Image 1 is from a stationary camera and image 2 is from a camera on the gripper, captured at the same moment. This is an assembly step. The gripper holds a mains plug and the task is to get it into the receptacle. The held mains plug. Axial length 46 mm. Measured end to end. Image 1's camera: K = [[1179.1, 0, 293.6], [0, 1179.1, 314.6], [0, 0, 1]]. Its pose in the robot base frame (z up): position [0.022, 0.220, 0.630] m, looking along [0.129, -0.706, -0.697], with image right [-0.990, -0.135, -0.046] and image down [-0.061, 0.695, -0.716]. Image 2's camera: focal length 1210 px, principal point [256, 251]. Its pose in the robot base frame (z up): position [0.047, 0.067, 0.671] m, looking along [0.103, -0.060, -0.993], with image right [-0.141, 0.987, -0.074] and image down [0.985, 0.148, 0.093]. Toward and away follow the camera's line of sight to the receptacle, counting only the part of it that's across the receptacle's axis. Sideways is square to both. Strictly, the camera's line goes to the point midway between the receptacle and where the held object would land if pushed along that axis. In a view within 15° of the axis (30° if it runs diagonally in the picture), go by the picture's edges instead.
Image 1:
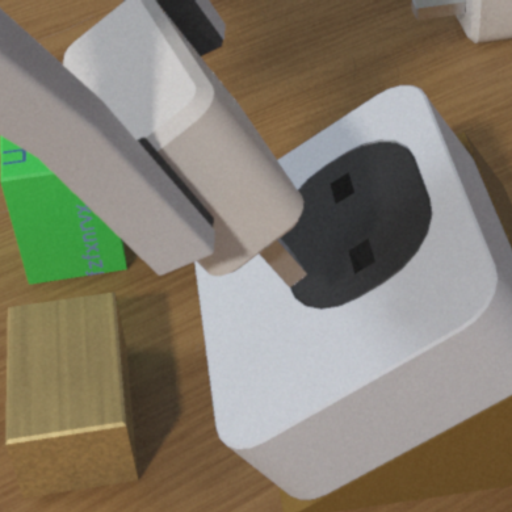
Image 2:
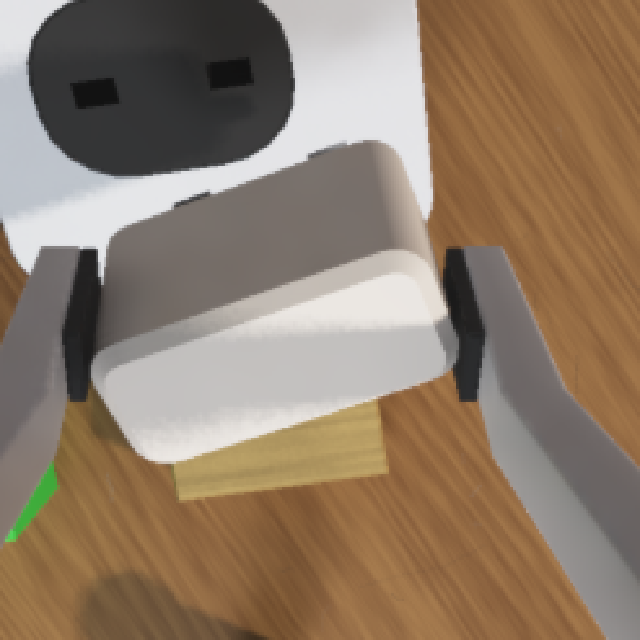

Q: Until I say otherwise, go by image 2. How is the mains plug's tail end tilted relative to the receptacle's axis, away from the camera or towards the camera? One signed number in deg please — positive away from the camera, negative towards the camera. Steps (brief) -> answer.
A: If it were straight, the mains plug would be seen about 33° from end-on
It's seen about 30° from end-on
Its tail end leans 33 - 30 = 3° towards the camera, so its tip points away from the camera
Answer: -3
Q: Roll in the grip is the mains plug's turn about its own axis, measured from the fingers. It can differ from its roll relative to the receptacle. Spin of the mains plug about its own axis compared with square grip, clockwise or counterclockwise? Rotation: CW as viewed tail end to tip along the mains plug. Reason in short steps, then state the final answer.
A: Across its tip, its midline runs from [177, 212] to [350, 149]
Square in the fingers, that would run from [169, 182] to [355, 179]
So it's rolled about 22° counterclockwise
Answer: counterclockwise
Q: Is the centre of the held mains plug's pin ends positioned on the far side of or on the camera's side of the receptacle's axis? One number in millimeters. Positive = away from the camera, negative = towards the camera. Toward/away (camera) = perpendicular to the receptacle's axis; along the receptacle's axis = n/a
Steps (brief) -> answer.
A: Image 2: tip at [262, 181], receptacle at [162, 83]
Image 1: tip at [273, 240], receptacle at [351, 221]
Let g be the gap along the axis, d the offset away from image 2's camera, and s the offset to the right in image 2
s ≈ 16.3 mm
In image 2 it looks 12.8 mm out along the axis: 0.49 g + 0.87 d - 0.07 s = 12.8
In image 1 it looks 7.1 mm out along the axis: 0.79 g + 0.29 d - 0.54 s = 7.1
Solving: g = 18.0 mm, d = 5.9 mm
Answer: 5.9
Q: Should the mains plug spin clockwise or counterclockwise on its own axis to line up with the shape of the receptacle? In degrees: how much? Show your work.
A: Across its tip, its midline runs from [177, 212] to [350, 149]
Matched to the receptacle, that would run from [171, 195] to [354, 167]
So it's rolled about 13° counterclockwise
Answer: clockwise, 13°
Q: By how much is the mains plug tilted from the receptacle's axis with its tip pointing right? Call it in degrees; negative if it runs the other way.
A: -1
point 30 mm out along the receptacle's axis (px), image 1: [267, 126]
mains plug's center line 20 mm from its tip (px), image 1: [214, 173]
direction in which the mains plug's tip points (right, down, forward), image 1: [0.51, 0.55, 0.67]
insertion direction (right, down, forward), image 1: [0.56, 0.54, 0.63]
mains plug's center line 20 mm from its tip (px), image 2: [267, 253]
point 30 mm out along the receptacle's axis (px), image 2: [150, 187]
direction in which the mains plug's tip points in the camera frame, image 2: [-0.03, -0.55, 0.84]
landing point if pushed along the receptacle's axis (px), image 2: [261, 121]
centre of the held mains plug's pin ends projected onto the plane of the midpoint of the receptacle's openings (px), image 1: [324, 292]
